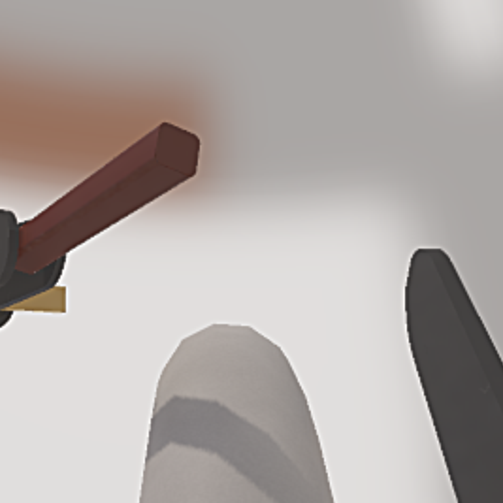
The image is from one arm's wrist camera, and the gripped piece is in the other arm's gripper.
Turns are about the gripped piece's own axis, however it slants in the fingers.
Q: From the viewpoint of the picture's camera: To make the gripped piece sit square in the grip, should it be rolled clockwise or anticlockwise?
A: Anticlockwise
